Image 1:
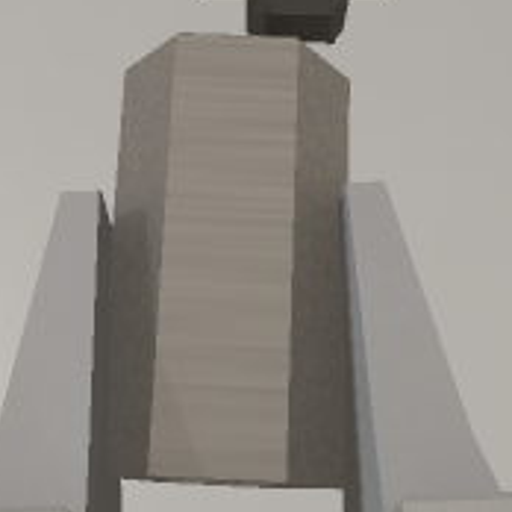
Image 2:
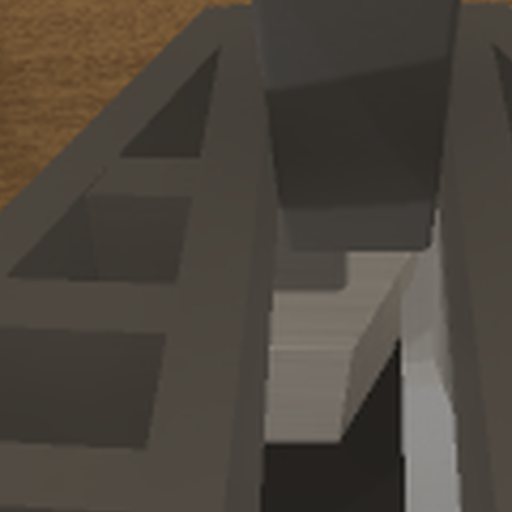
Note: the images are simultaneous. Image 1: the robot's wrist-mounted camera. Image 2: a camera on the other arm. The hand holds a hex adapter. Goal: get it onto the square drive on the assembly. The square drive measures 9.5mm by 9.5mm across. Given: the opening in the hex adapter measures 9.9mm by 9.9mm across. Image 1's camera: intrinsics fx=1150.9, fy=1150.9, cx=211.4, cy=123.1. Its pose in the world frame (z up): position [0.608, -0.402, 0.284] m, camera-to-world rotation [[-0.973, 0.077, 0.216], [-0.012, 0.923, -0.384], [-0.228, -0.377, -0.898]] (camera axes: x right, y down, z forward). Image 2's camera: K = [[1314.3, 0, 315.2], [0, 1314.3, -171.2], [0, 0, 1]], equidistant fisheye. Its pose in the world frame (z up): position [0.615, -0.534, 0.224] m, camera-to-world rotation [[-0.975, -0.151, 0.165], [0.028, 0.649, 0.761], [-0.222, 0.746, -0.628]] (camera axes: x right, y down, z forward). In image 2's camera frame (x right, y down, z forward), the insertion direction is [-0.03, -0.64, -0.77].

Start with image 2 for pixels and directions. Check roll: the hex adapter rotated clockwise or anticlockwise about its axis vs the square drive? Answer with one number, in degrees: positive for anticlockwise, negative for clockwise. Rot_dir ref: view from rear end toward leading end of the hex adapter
0
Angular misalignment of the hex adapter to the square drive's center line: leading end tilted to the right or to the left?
Right
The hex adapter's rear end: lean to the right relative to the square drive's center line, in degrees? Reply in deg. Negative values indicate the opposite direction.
-2
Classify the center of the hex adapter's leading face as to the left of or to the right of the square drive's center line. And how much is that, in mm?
6 mm left
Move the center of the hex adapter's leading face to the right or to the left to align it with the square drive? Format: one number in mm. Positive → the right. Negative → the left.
+6
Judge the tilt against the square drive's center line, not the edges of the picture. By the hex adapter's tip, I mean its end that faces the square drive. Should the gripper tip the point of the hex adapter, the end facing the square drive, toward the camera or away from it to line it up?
Away from it
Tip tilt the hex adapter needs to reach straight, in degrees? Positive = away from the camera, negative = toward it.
+3°
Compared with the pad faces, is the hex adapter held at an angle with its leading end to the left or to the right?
Right
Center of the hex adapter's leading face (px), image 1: x=237, y=72
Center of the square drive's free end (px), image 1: x=296, y=29
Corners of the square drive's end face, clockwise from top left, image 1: x=256, y=10, x=341, y=10, x=334, y=47, x=255, y=47
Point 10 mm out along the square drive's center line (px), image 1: x=298, y=127
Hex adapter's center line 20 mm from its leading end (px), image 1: x=227, y=284
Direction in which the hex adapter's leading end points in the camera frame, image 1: [0.05, -0.94, 0.32]
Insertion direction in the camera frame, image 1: [0.01, -0.93, 0.37]
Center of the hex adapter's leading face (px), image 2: x=277, y=224
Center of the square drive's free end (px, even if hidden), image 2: x=358, y=196
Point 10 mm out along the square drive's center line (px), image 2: x=358, y=249
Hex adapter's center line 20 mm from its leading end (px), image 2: x=280, y=302
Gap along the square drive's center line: 5 mm
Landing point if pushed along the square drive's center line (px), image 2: x=273, y=198
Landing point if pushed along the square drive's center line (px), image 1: x=237, y=28
